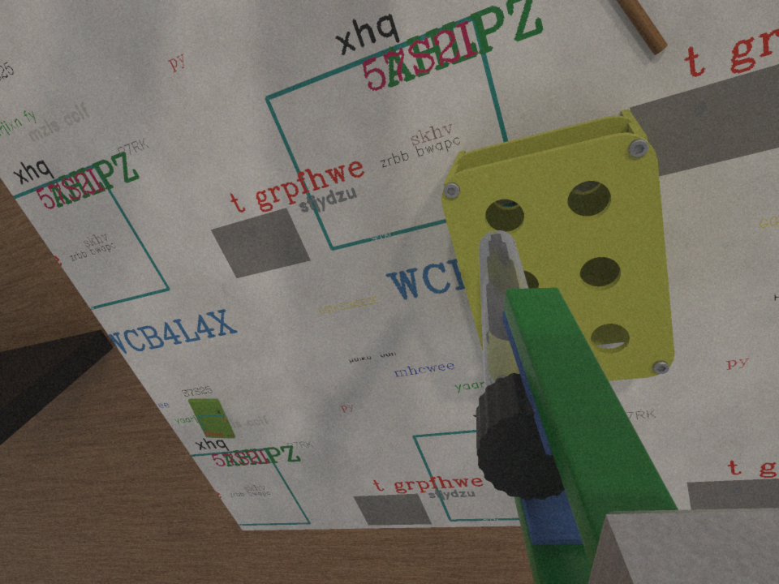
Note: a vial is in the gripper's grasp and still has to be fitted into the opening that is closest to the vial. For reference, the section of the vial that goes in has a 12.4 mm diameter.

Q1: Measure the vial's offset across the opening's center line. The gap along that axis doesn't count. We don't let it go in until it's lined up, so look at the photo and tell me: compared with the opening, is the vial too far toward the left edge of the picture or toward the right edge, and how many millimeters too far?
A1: Toward the left edge, 1 mm
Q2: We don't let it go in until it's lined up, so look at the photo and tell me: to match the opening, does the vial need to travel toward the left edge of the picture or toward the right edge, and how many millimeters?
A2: Toward the right edge, 1 mm
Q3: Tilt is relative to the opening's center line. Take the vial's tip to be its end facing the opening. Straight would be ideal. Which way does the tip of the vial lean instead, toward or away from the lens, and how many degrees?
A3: Away from the lens, 10°
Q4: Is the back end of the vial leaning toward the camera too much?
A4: Yes
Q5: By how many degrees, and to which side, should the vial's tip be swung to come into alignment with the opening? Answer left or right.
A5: 5 degrees, right
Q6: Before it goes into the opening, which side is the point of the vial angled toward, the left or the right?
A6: It's angled toward the left.
